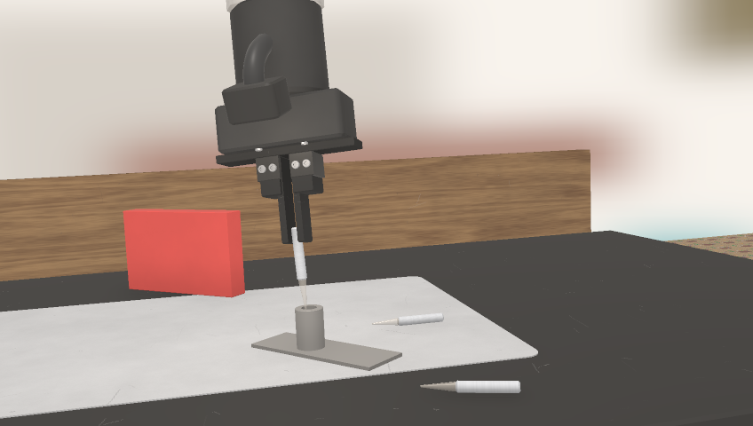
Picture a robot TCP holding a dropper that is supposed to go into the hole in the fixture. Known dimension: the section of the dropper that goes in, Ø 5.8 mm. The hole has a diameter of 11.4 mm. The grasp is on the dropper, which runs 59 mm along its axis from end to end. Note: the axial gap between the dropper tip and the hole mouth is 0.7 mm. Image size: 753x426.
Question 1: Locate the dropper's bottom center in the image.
[305, 308]

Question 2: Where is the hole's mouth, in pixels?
[308, 307]

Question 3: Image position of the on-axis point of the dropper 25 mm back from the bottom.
[301, 274]

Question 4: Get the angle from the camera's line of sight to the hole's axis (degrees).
77

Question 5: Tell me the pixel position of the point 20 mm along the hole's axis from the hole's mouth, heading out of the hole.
[307, 280]

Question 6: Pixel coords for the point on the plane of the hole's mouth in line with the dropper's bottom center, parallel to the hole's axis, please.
[305, 309]

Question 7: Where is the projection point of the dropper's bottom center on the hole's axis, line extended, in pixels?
[308, 306]

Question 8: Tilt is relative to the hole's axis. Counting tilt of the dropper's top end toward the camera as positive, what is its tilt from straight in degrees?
-5°

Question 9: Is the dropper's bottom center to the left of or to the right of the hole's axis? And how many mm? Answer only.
2 mm left

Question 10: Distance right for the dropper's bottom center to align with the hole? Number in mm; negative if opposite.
2

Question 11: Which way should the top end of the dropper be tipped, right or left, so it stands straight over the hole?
It should be tipped right.

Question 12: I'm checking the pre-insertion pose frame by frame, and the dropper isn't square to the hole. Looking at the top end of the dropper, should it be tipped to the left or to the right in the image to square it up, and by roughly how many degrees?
To the right, about 4°

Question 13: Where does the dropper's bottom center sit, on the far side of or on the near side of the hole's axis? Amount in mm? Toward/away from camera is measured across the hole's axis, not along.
Unclear from this view: probably between 15 mm to the near side and 1 mm to the near side. I'd look again from closer, or from another side.
